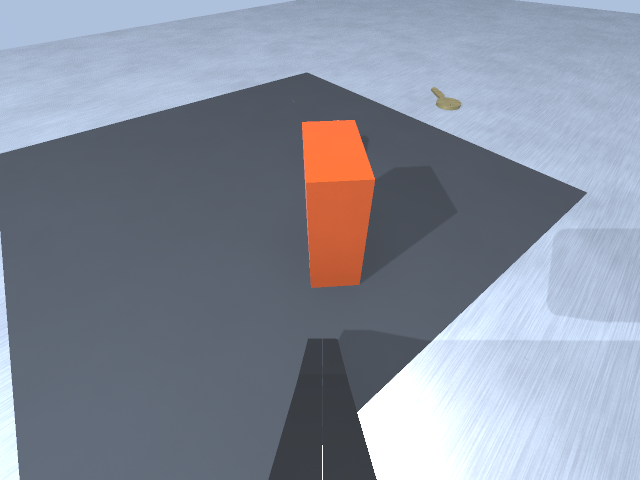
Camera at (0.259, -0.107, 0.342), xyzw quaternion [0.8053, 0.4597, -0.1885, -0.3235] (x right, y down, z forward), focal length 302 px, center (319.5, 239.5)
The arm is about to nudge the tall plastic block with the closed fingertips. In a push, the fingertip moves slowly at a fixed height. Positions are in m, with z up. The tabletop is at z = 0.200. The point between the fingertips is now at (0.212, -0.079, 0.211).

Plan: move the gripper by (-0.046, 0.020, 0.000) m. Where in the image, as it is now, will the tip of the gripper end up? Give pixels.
(311, 267)

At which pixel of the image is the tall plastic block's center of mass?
(331, 207)

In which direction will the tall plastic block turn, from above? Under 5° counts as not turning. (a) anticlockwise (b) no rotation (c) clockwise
c

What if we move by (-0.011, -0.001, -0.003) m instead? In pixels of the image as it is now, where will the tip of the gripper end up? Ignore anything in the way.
(309, 341)

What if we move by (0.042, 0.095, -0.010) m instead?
(534, 340)

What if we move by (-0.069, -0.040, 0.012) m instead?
(182, 270)

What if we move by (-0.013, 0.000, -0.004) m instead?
(308, 337)

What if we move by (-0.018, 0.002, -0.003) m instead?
(308, 325)
